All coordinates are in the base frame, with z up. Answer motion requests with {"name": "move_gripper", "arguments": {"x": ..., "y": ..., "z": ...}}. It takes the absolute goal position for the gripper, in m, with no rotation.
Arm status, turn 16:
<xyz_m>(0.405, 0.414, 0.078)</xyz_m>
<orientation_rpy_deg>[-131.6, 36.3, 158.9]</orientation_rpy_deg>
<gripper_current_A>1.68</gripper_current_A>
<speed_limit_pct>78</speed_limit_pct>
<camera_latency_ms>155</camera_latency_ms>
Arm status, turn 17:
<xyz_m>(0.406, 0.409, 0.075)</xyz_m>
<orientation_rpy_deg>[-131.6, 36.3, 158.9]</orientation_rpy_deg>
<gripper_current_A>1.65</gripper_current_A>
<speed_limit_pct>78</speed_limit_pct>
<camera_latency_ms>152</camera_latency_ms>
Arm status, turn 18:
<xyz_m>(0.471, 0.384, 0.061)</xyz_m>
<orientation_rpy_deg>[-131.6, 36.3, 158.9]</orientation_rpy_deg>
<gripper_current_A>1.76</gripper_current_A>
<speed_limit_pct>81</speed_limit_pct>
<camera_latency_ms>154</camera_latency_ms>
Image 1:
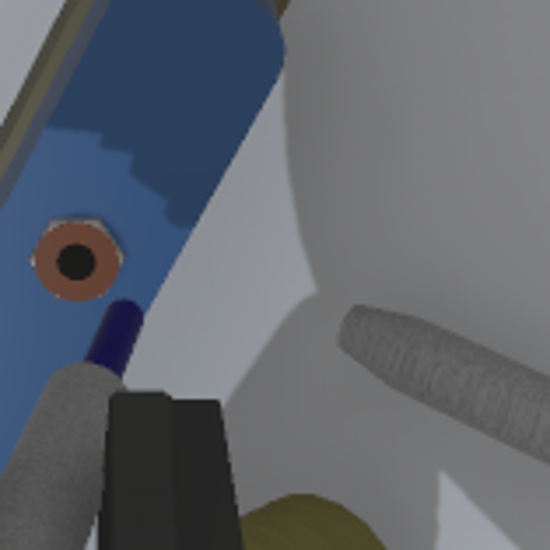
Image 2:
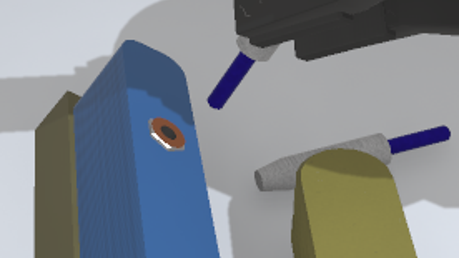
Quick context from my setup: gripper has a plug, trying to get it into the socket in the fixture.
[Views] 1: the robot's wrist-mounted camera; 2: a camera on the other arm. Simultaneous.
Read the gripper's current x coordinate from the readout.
0.471 m
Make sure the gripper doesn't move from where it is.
{"name": "move_gripper", "arguments": {"x": 0.471, "y": 0.384, "z": 0.061}}
